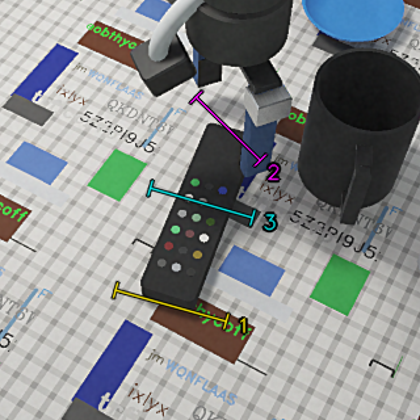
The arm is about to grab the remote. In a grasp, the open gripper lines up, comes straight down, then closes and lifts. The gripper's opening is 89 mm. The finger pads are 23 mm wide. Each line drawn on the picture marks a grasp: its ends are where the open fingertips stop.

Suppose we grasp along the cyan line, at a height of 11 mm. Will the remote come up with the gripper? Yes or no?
Yes
